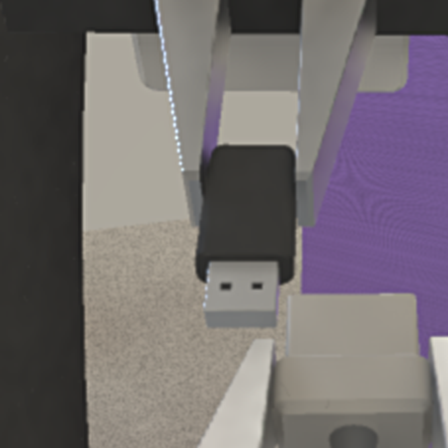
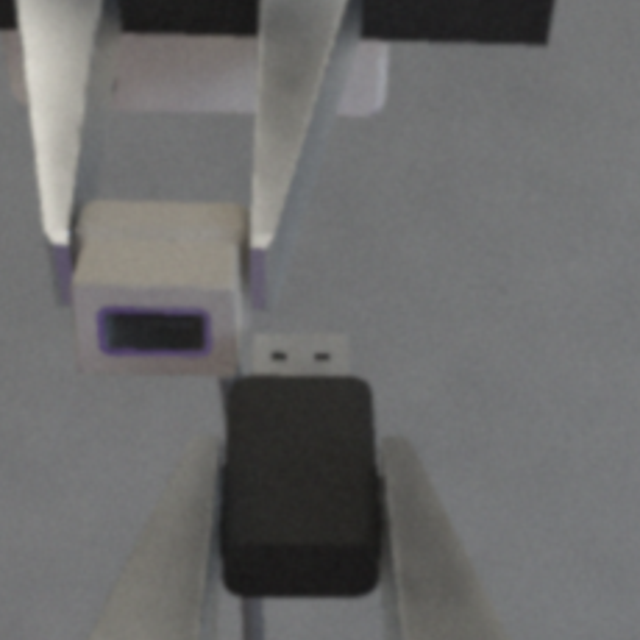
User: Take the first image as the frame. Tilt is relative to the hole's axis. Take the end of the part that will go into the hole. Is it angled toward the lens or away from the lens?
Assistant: Toward the lens

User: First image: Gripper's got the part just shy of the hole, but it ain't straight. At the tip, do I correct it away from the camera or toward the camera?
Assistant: Away

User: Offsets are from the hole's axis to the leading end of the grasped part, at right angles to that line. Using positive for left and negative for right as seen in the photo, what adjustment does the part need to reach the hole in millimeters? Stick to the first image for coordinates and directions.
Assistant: -18.5 mm

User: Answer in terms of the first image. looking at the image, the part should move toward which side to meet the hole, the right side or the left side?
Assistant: the right side

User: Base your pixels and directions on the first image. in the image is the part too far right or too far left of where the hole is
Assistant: too far left

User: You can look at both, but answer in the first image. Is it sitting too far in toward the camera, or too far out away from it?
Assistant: Too far out away from it

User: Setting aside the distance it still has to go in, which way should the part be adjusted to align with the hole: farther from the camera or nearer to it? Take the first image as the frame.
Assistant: Nearer

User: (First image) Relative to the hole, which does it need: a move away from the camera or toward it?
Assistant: toward
